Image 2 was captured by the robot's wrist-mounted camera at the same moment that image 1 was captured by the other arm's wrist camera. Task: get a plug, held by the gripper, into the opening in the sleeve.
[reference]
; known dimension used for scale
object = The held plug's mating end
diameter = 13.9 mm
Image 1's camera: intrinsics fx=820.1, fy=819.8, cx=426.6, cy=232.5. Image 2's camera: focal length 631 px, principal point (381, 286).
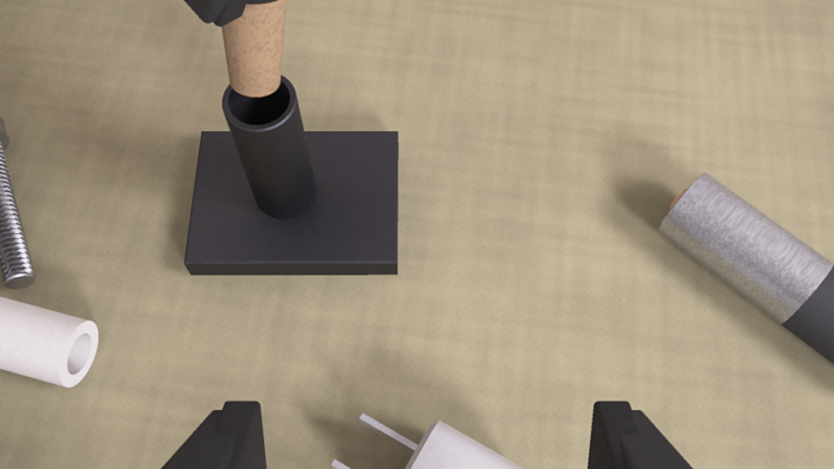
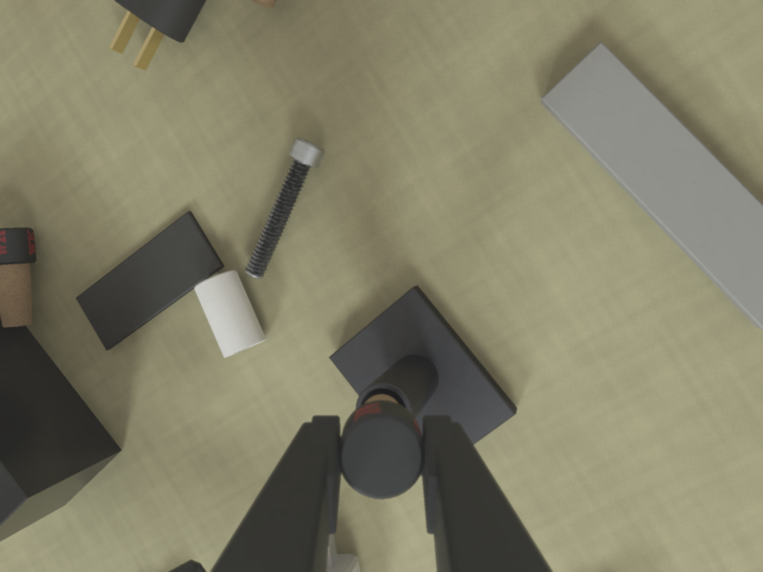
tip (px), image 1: (255, 80)
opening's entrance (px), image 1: (259, 99)
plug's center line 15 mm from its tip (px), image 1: (253, 25)
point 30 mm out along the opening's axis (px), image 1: (233, 11)
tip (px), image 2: (381, 414)
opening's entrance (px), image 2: (383, 411)
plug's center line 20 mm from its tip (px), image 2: (381, 432)
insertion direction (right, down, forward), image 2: [0.26, -0.09, 0.96]
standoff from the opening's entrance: 5 mm
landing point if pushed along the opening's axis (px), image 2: (386, 408)
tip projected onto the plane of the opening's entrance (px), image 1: (259, 94)

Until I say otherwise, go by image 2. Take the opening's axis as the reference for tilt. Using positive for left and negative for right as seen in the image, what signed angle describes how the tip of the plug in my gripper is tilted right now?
15°

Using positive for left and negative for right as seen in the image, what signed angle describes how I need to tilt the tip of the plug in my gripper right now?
-15°

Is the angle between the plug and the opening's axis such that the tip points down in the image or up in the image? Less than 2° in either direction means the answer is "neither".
down

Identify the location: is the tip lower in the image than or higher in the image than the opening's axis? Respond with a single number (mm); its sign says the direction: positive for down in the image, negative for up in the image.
-1

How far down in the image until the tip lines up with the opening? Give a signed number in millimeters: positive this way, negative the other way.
1
